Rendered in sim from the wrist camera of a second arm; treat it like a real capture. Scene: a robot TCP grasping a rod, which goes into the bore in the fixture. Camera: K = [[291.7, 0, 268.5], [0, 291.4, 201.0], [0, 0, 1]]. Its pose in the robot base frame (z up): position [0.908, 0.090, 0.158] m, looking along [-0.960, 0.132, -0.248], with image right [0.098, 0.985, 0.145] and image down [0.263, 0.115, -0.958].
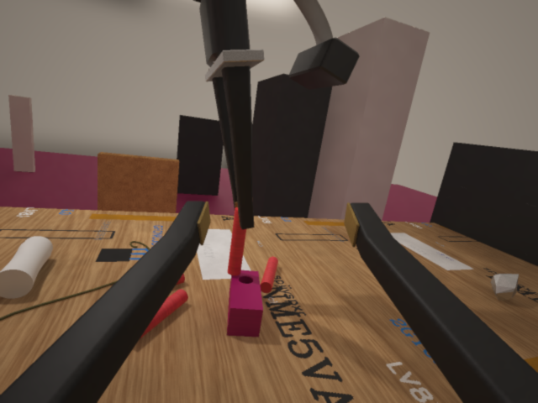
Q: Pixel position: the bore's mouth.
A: (245, 279)
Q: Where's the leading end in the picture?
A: (234, 272)
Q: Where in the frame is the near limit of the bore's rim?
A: (245, 283)
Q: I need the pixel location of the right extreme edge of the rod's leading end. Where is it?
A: (240, 273)
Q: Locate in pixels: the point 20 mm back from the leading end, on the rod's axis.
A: (236, 252)
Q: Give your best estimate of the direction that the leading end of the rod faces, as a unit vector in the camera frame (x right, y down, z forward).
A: [-0.14, 0.96, 0.25]
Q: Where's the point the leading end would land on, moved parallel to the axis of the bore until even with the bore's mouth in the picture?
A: (233, 274)
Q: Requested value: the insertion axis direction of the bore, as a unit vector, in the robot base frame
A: [0.00, 0.00, -1.00]
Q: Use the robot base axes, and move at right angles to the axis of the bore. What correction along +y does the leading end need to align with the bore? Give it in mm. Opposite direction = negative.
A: 10.9
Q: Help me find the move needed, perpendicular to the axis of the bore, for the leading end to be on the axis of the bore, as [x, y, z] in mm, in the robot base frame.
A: [7.0, 10.9, 0.0]
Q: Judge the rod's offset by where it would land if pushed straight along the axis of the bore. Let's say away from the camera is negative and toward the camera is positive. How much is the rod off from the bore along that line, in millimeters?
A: -6.2 mm
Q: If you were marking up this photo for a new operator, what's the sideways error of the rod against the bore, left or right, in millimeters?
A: Left, 11.4 mm
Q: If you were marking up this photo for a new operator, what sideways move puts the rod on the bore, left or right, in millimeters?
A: Right, 11.4 mm
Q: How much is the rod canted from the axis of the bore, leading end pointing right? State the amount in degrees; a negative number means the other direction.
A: 0
